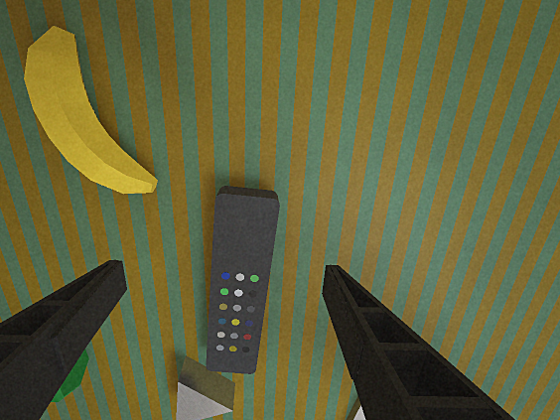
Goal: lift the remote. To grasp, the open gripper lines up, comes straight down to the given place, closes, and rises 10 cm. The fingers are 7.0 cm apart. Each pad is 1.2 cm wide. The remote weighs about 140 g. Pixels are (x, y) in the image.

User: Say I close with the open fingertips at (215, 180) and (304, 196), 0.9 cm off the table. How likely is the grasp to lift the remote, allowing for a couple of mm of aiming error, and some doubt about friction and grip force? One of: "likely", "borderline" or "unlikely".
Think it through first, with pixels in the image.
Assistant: Way in: clear.
The fingers overlap it by 1.0 cm from their tips.
They only catch its edge, so the first finger pushes it aside.
Answer: unlikely
